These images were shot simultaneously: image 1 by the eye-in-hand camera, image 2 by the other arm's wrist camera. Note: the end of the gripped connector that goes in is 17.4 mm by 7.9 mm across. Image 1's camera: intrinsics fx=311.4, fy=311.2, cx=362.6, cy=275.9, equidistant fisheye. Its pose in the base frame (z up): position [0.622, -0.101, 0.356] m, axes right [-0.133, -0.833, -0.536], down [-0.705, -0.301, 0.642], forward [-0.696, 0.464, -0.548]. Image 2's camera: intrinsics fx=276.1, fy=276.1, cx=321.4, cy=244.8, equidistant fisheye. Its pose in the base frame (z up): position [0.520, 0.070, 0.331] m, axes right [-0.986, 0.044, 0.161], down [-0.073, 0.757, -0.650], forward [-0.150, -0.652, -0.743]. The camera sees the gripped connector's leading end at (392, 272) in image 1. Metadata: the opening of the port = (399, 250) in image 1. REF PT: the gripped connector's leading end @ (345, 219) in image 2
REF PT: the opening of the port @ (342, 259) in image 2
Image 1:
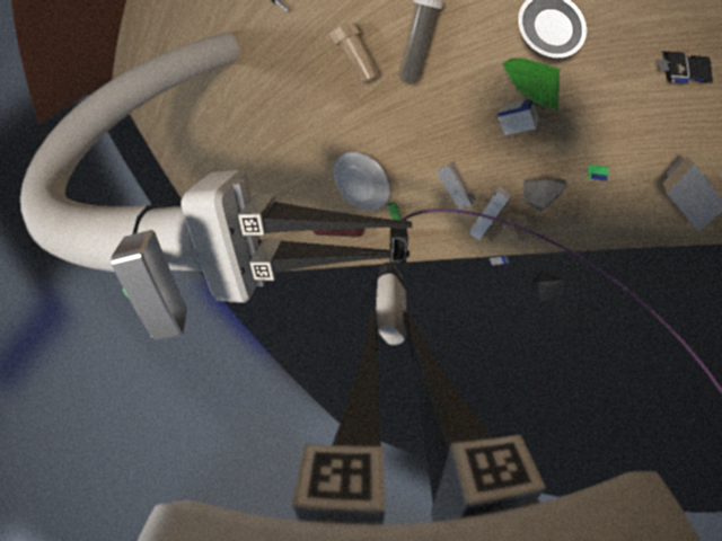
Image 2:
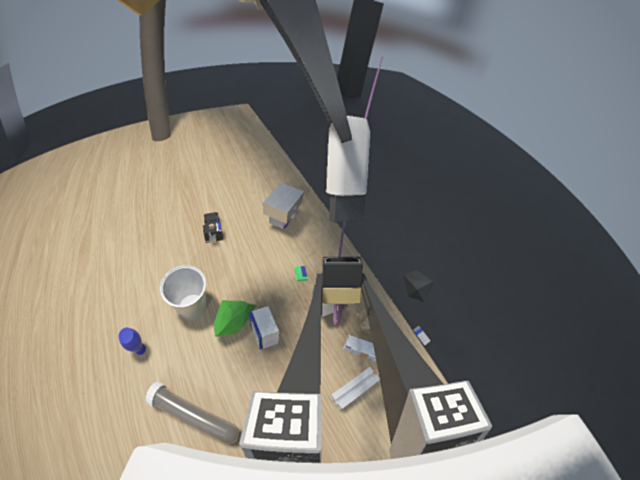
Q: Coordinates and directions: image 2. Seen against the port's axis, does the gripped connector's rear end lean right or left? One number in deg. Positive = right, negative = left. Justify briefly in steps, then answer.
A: Leading end at (345, 219)
30 mm back along its center line: (348, 157)
If it were straight, that would be at (345, 157)
The difference has a component of 2.7 px right
At about 2.12 px/mm, that's 2.7 / 2.12 = 1.3 mm
Its rear end leans asin(1.3 / 30) = 2° that way, so its leading end points left
Answer: 2
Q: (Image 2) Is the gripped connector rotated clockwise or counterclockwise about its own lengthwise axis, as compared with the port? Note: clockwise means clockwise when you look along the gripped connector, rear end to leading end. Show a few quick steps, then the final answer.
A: Across its leading end, its midline runs from (330, 220) to (358, 217)
Matched to the port, that would run from (327, 218) to (362, 219)
So it's rolled about 30° counterclockwise
Answer: counterclockwise
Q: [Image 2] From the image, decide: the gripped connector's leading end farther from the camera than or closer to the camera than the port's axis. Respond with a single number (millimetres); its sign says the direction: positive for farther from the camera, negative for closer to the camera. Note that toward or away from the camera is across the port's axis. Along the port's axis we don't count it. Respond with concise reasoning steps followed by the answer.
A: Image 2: leading end at (345, 219), port at (342, 259)
Image 1: leading end at (392, 272), port at (399, 250)
Let g be the gap along the axis, d the offset away from image 2's camera, and s the offset to the right in image 2
s ≈ 1.0 mm
In image 2 it looks 20.0 mm out along the axis: 0.94 g + 0.35 d = 20.0
In image 1 it looks -5.6 mm across the axis (right is positive): 0.97 d - 0.23 s = -5.6
Solving: g = 23.3 mm, d = -5.5 mm
Answer: -5.5
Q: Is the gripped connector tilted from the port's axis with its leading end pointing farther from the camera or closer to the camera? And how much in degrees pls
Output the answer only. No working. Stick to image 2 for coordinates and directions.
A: 2 deg farther
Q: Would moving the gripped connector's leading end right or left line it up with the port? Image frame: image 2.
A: left
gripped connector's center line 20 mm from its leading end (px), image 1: (391, 294)
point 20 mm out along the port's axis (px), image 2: (343, 223)
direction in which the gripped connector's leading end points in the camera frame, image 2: [-0.04, 0.94, 0.34]
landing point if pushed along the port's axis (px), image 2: (343, 263)
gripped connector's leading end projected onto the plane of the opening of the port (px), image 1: (390, 250)
